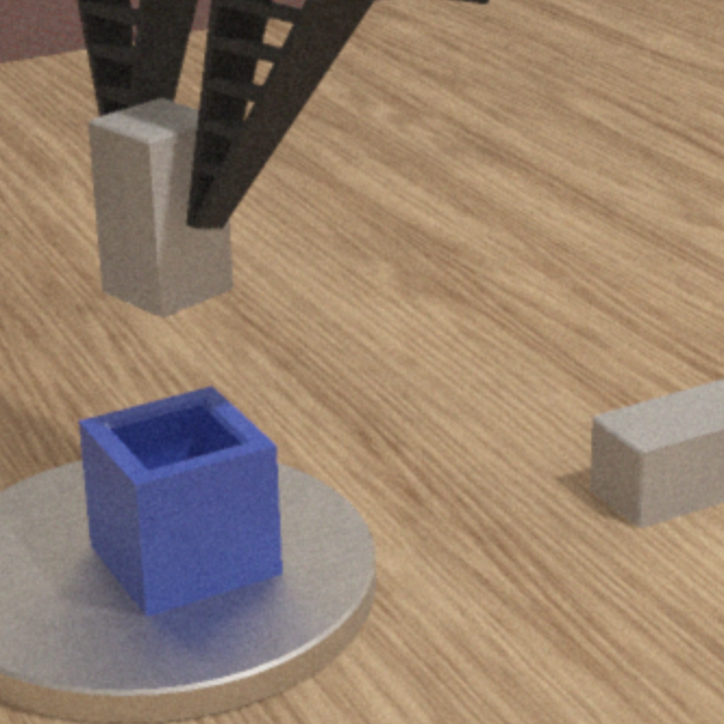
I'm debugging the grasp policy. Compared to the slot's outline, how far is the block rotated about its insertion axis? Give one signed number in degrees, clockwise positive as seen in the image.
-16°
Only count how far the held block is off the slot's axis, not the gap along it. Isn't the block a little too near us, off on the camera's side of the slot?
No
